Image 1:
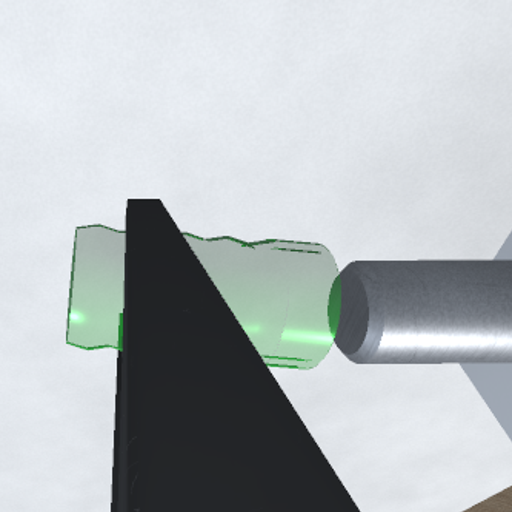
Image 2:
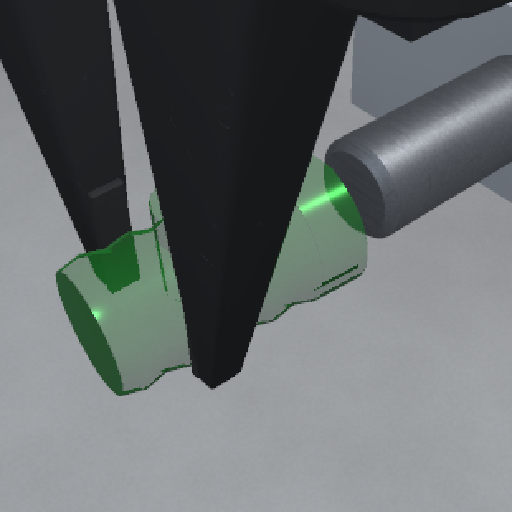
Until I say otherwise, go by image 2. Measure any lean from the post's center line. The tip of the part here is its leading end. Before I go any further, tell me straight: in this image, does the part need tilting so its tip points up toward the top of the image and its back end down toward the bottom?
Yes
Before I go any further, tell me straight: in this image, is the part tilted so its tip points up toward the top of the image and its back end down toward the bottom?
No
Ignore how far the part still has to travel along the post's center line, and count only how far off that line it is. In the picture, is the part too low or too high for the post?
It's too low in the picture.
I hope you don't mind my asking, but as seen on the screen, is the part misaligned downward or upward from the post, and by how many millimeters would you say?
Downward, 1.4 mm
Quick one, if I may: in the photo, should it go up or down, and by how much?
Up, 1.4 mm
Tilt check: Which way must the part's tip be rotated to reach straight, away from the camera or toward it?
The tip must be rotated 5° away from the camera.
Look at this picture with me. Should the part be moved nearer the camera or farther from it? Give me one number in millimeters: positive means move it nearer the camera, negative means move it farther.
+1.5 mm
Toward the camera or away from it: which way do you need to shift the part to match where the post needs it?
Toward
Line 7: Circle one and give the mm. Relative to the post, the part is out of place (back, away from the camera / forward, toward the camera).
Back, away from the camera, 1.5 mm
